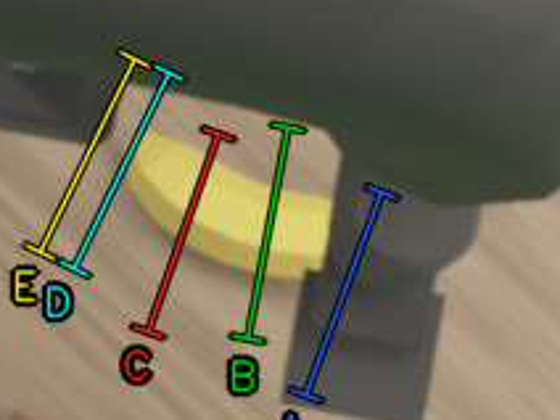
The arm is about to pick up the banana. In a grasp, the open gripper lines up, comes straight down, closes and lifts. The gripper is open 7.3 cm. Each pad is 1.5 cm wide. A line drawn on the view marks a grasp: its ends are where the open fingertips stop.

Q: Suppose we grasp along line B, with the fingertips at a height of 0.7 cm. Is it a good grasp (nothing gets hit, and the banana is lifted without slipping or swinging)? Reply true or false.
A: true
